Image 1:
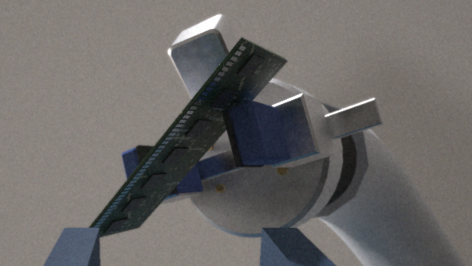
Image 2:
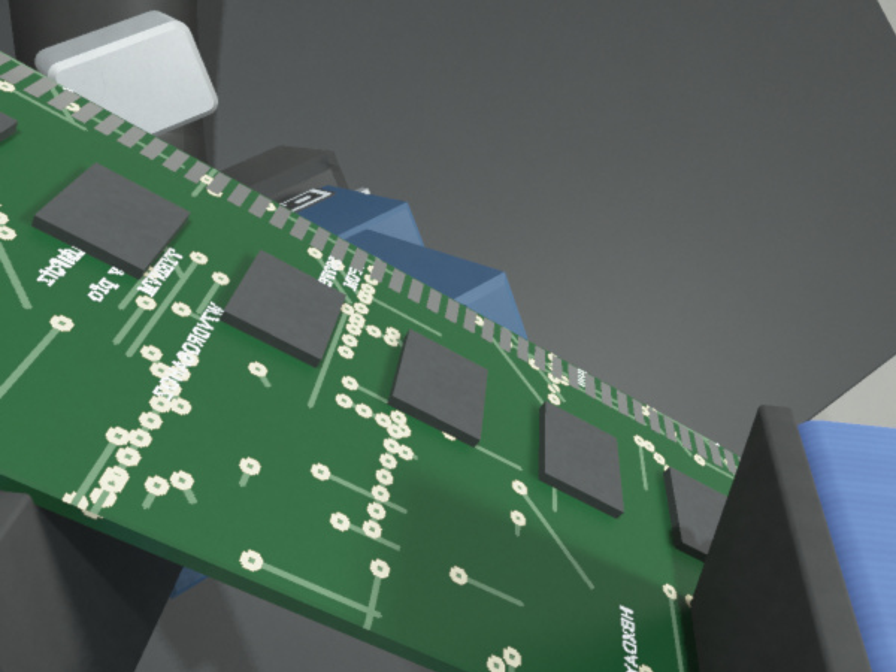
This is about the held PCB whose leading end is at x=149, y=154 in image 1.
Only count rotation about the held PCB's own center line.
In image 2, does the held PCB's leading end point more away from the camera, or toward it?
away
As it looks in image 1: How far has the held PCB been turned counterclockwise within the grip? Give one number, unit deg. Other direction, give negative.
27
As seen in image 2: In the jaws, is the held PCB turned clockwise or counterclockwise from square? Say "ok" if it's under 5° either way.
clockwise
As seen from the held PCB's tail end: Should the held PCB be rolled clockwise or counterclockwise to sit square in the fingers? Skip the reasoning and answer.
counterclockwise
